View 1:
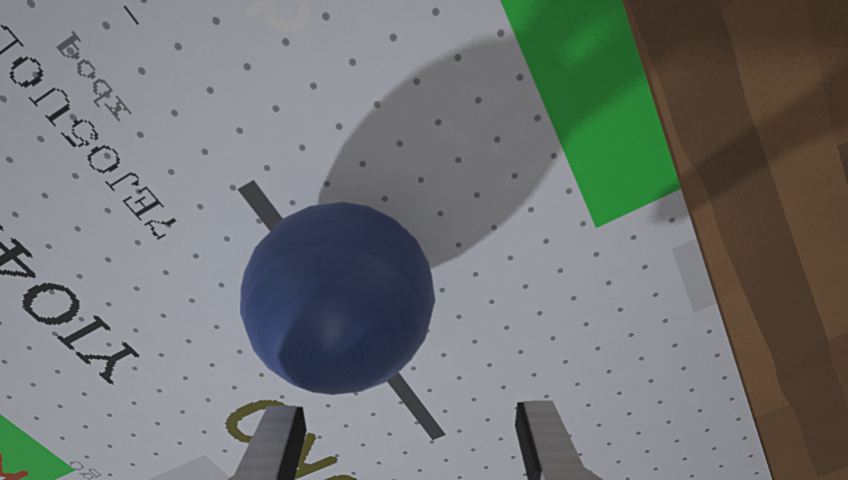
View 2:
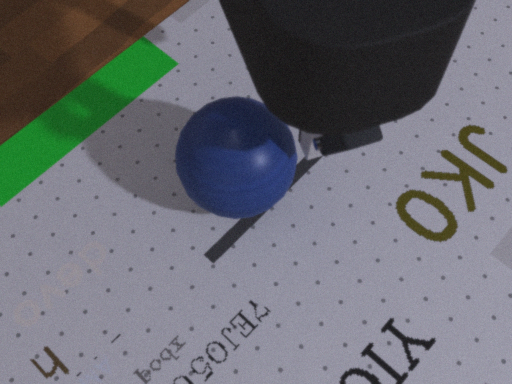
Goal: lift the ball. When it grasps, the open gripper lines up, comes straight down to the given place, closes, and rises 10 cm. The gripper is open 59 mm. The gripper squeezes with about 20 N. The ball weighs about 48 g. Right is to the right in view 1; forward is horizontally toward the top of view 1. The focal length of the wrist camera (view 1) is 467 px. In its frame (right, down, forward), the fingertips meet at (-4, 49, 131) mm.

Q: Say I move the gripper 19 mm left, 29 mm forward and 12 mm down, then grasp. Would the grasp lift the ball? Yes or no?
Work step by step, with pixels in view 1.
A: Open fingertips: (231, 307) and (446, 303)
Their height above the table: 31 mm
Way in: clear.
The fingers overlap it by 22 mm from their tips.
Width at the pads: 51 mm
Once gripped, the pads press on it about 10° from head-on.
Weight: about 48 g
Center of mass: (340, 296), 0 mm horizontally from the middle of where it's gripped
The pads can hold that.
Answer: Yes

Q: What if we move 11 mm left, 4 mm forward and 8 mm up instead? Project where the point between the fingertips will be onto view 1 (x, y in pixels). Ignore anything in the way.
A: (369, 427)

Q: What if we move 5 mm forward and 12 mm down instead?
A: (410, 372)

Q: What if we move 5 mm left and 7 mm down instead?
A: (393, 397)

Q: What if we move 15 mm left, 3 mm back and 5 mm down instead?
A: (360, 411)

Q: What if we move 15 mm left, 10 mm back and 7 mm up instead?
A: (358, 463)
